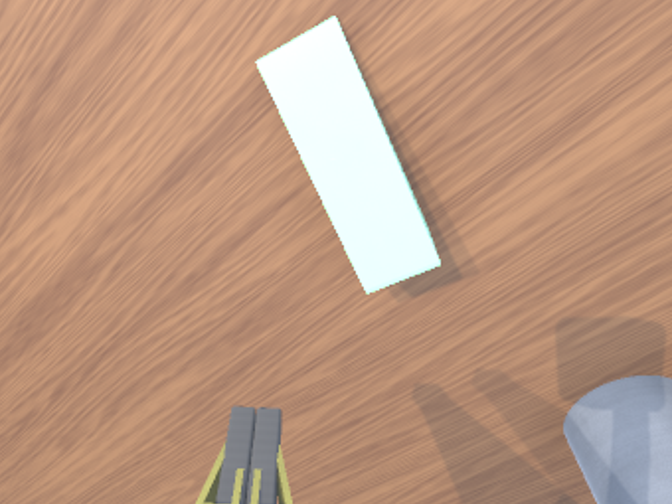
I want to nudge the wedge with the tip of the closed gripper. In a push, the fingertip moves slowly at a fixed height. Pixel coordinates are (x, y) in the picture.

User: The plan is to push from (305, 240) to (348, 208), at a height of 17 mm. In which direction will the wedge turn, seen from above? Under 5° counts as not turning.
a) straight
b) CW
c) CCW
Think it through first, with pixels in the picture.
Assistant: In the picture, it goes mostly right.
The center of mass is at (365, 189). Projected to the push's height, it's at (366, 195).
The push's line passes through the center of mass.
Pushing right, through the center of mass, slides it with almost no turn.
Answer: a
